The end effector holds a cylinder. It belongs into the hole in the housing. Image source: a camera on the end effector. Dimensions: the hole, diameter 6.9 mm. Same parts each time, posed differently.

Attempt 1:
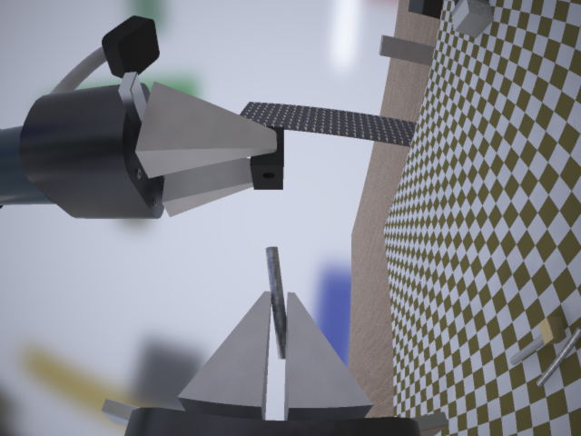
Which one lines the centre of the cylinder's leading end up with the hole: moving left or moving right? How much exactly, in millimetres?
left, 2.2 mm
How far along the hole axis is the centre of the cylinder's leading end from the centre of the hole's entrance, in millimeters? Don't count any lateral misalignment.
39.6 mm

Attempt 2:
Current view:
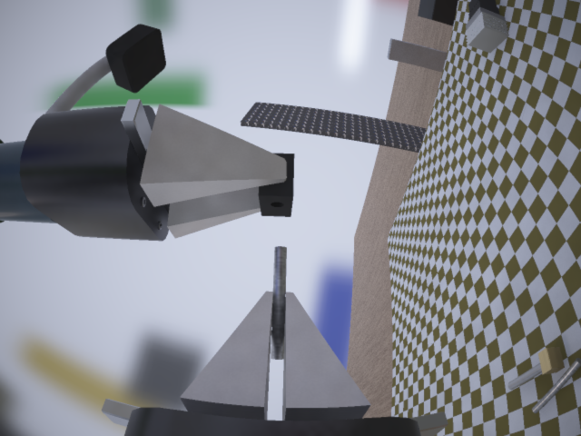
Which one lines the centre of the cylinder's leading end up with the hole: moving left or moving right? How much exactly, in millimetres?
left, 2.6 mm
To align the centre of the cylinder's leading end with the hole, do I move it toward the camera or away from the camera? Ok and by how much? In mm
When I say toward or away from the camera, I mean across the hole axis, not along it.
away, 3.2 mm
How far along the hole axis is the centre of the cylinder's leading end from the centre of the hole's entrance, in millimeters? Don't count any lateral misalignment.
23.8 mm

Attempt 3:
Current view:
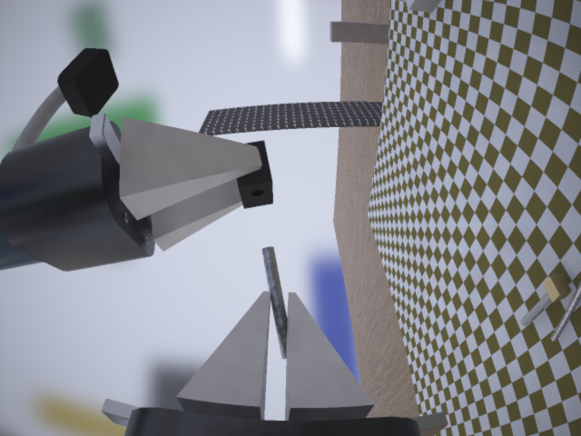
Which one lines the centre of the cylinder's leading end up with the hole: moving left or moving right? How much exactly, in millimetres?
right, 0.2 mm
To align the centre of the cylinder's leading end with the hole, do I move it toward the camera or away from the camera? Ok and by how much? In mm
away, 0.2 mm
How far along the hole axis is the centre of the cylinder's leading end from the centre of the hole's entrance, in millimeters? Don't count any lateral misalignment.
29.9 mm

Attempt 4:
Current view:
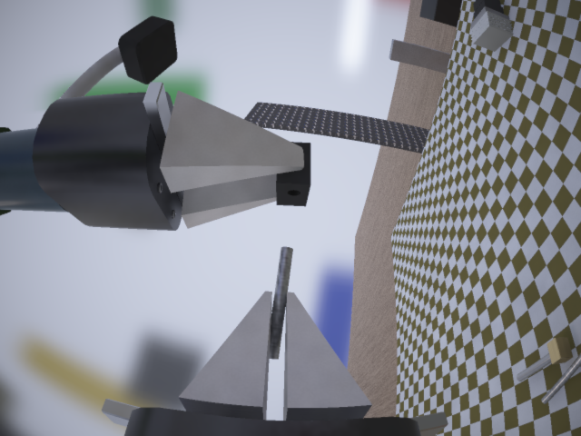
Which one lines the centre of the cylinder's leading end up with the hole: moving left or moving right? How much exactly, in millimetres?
right, 2.5 mm
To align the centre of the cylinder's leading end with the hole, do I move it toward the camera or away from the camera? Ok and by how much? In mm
away, 0.6 mm
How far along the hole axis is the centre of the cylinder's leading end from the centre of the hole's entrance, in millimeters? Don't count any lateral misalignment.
30.1 mm

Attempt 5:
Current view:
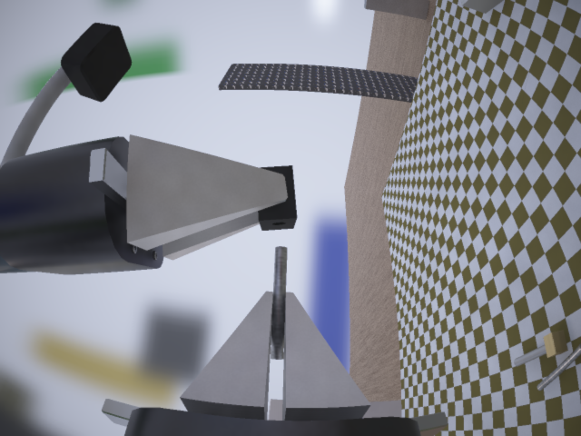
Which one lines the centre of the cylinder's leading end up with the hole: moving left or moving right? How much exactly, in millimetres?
0.0 mm
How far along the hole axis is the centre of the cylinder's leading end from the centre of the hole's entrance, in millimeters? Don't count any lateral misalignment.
11.2 mm

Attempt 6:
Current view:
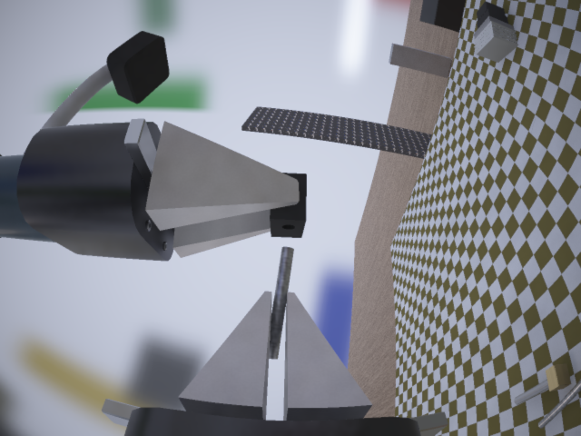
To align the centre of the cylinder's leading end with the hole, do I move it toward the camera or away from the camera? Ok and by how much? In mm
away, 1.3 mm
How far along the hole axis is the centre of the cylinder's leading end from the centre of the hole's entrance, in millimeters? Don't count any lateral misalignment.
11.4 mm

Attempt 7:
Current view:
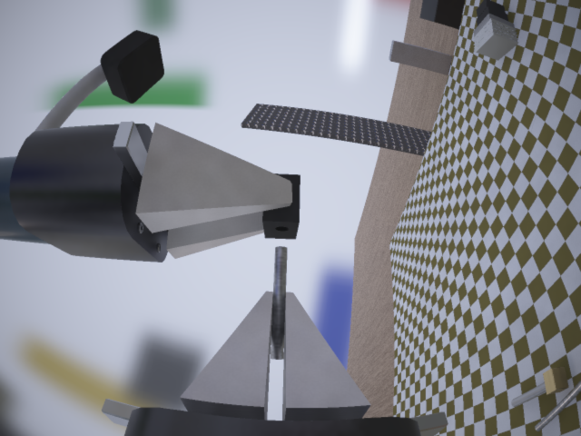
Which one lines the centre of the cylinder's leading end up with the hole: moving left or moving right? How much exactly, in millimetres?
0.0 mm
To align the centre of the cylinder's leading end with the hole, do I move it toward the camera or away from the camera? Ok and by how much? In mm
0.0 mm
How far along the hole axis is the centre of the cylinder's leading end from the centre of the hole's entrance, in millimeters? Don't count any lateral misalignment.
9.7 mm
